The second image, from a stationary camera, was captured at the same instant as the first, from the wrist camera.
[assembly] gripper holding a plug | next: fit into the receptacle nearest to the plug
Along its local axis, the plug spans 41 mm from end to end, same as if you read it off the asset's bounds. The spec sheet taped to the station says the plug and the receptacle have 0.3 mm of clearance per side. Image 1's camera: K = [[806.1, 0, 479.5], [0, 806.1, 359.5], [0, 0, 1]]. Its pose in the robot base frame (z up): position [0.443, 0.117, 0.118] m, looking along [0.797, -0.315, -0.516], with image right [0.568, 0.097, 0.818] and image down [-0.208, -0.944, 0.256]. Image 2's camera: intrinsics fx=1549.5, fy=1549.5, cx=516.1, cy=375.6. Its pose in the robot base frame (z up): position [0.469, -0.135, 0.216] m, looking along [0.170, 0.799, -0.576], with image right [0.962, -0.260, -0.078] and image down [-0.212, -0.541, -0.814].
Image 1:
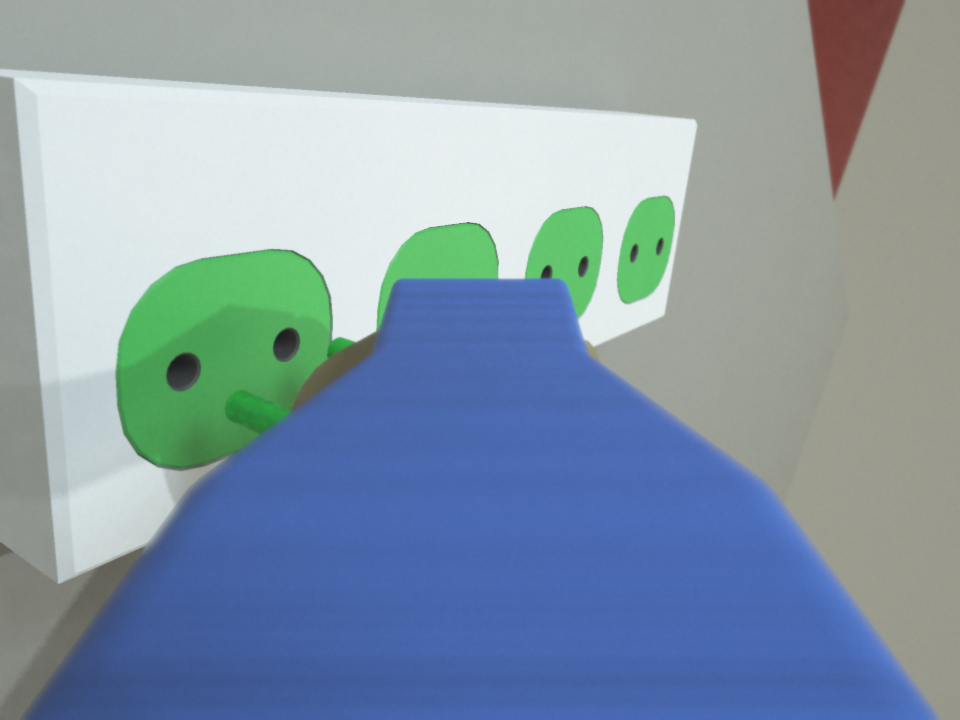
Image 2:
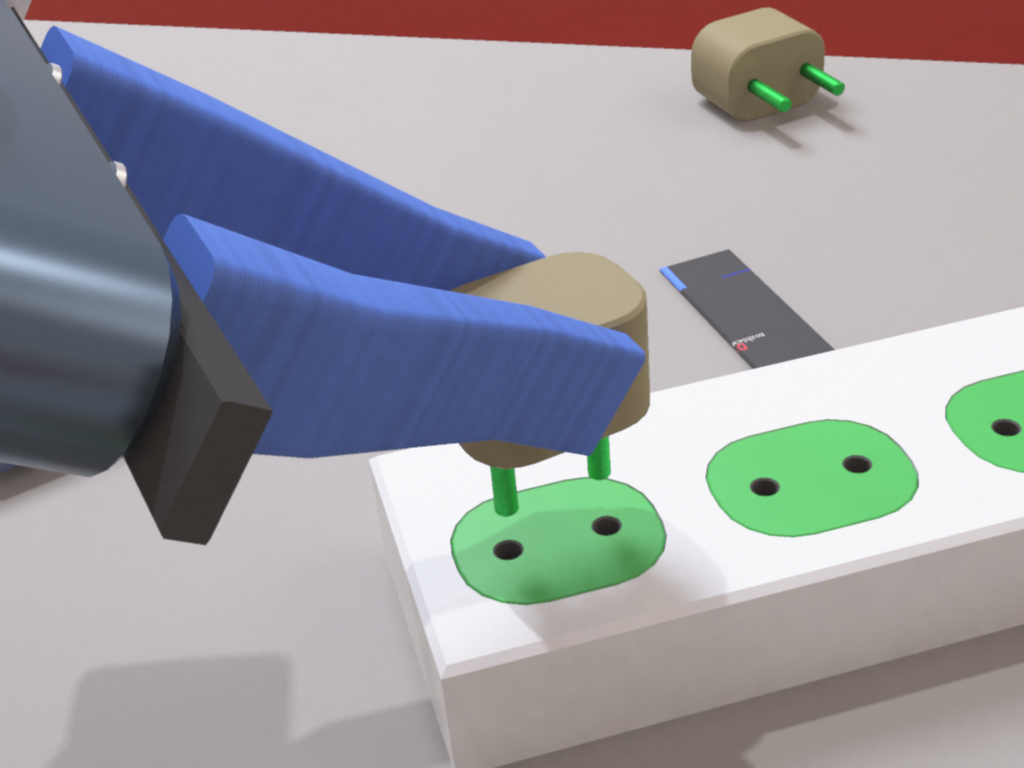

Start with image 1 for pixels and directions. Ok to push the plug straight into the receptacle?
Not yet. Twist the plug 11 degrees clockwise, as seen from its tail end. Then slide it straight in.
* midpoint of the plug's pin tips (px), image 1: (288, 375)
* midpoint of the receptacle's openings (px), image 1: (238, 357)
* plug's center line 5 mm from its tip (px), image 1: (313, 385)
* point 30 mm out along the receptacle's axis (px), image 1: (391, 416)
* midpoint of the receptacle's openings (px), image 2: (557, 537)
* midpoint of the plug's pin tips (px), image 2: (553, 492)
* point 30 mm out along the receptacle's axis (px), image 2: (546, 407)
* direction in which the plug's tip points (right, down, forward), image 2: [0.08, 0.81, 0.58]
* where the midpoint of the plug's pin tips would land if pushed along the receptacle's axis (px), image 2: (557, 537)
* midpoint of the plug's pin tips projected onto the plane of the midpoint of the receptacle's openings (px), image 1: (238, 356)
